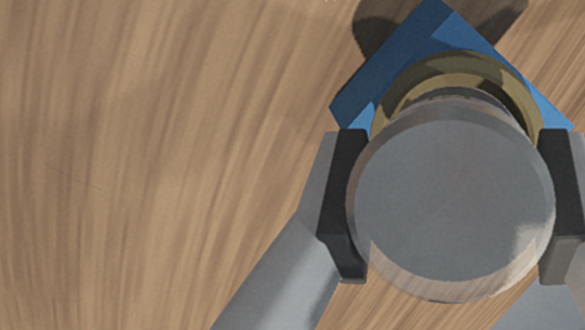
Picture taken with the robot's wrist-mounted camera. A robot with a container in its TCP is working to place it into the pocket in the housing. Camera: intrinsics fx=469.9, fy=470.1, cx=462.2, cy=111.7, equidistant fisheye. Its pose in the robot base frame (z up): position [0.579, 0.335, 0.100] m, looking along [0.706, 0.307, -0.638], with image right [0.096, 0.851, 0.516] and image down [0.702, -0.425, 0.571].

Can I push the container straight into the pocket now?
Yes. It's lined up and straight, so push it straight in.
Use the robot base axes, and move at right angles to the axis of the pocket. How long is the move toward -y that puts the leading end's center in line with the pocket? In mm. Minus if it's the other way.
0.0
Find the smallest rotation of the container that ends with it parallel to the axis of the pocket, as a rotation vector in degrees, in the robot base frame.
[0, 0, 0]
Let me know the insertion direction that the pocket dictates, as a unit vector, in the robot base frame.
[0.61, 0.36, -0.71]
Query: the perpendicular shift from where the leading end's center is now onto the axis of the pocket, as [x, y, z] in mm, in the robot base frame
[0.9, 0.0, 0.8]
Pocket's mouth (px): (457, 146)
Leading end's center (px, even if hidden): (455, 149)
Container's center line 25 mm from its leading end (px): (453, 171)
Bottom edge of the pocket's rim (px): (457, 214)
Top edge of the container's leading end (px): (455, 91)
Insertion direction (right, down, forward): [0.00, -0.13, 0.99]
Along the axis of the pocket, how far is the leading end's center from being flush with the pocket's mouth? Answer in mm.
Hard to tell when looking along the axis: about 3 to 18 mm. A side view would settle it.
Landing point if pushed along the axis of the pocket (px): (455, 142)
